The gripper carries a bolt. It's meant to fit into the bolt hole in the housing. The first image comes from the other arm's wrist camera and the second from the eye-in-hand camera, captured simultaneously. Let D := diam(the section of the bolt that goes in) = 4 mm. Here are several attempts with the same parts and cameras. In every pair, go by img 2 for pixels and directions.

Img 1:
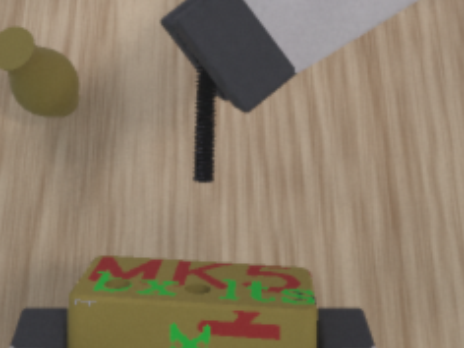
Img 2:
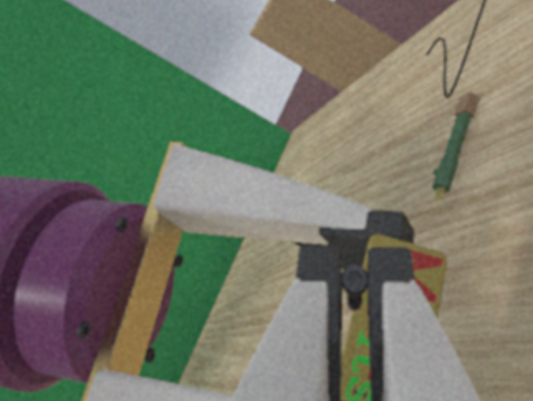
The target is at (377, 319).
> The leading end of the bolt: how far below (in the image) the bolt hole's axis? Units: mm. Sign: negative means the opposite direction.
-1

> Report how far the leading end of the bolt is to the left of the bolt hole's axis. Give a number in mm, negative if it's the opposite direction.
6

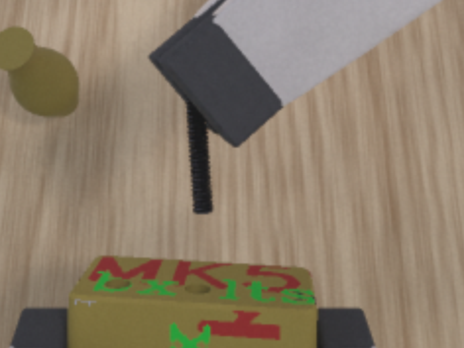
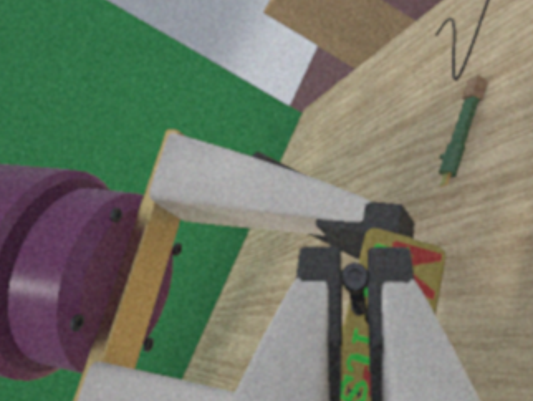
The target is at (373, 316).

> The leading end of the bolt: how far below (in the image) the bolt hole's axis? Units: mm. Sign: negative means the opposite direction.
0

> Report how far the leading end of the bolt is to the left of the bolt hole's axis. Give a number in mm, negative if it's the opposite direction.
4

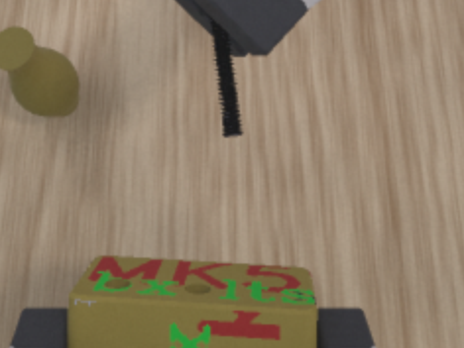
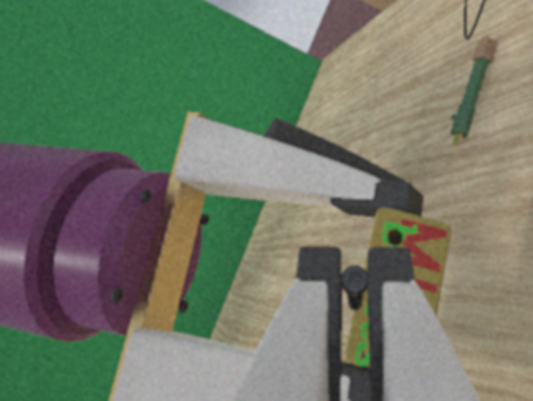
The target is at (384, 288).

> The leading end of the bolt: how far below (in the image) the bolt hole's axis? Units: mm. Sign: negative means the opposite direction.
4

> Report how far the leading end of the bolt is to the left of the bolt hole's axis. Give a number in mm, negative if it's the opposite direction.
7

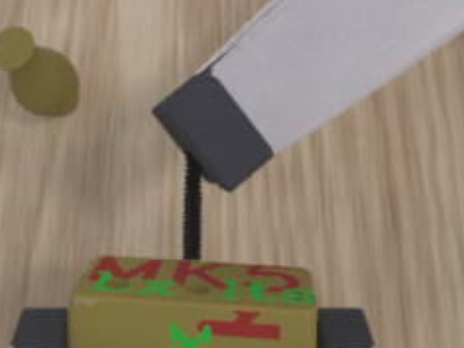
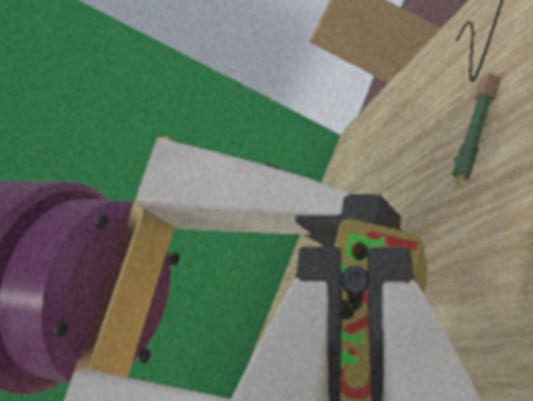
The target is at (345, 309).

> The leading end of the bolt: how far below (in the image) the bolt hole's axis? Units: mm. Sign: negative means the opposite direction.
-1

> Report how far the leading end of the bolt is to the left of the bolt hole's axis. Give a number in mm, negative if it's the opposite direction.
-3

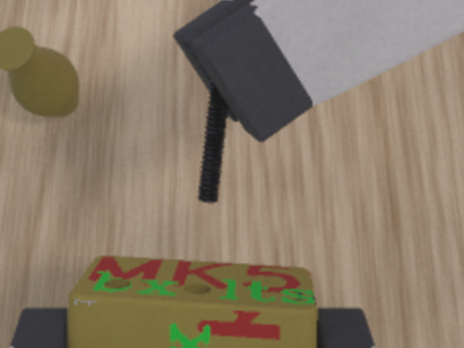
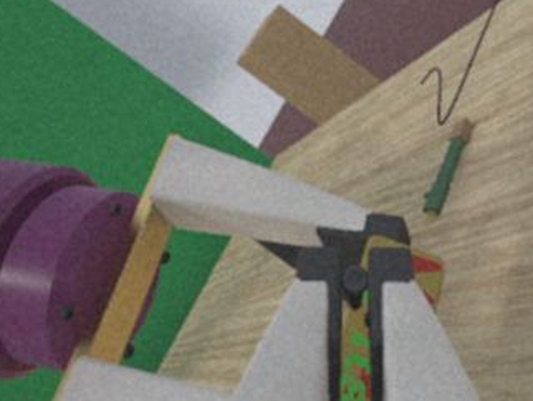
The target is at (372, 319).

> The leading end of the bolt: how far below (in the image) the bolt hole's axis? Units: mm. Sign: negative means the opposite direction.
0

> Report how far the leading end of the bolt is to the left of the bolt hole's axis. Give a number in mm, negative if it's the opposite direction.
6

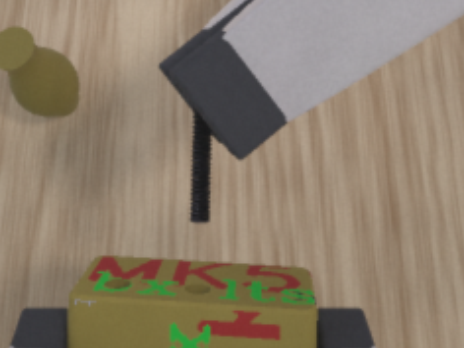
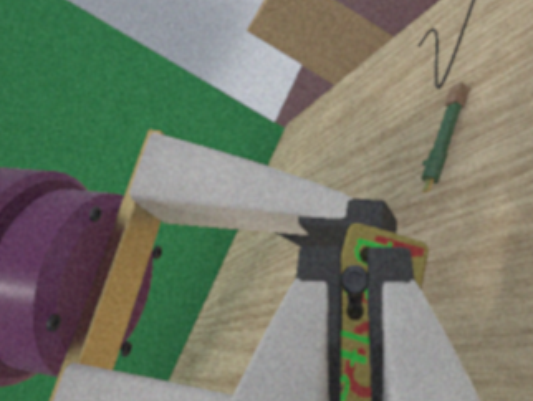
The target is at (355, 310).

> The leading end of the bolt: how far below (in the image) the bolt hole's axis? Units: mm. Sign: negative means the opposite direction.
0

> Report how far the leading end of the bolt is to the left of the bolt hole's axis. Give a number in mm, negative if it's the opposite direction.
0
